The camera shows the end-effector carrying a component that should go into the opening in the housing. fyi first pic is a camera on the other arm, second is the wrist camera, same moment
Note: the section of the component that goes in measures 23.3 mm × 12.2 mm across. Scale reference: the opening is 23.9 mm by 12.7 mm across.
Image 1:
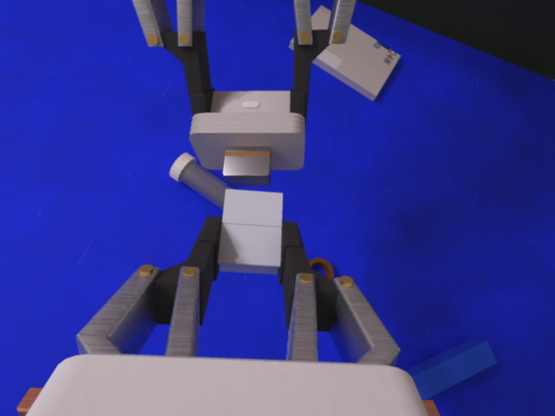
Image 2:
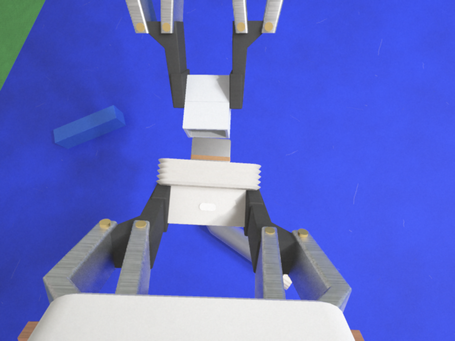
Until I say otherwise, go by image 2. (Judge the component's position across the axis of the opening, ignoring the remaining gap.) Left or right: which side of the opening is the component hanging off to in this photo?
right

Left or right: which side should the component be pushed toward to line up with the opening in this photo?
left

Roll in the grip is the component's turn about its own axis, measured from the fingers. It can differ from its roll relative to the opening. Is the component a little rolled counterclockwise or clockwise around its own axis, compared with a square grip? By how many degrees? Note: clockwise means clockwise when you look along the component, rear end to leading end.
0°

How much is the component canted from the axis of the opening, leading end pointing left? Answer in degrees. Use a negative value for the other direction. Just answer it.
0

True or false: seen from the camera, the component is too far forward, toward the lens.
True

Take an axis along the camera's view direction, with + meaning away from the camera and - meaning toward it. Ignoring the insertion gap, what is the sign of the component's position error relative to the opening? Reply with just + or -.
-

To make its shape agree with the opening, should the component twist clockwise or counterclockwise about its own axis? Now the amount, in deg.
8° counterclockwise

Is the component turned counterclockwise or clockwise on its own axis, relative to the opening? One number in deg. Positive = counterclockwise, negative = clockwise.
-8
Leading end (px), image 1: [247, 181]
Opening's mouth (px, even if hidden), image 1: [253, 197]
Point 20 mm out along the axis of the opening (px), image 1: [256, 164]
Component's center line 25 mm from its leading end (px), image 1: [250, 140]
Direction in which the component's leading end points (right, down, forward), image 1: [-0.03, 0.91, -0.42]
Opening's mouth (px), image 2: [206, 133]
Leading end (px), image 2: [211, 141]
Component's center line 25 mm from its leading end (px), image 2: [209, 180]
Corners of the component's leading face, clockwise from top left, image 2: [193, 136], [230, 139], [228, 145], [194, 142]
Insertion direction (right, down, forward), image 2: [0.05, -0.97, 0.22]
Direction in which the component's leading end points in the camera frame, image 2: [0.05, -0.98, 0.21]
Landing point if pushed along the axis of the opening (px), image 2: [212, 130]
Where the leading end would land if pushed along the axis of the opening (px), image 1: [246, 192]

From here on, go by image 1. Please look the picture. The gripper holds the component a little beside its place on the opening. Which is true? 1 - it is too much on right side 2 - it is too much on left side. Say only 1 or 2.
2

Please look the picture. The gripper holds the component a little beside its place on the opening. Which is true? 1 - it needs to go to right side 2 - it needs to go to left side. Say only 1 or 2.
1
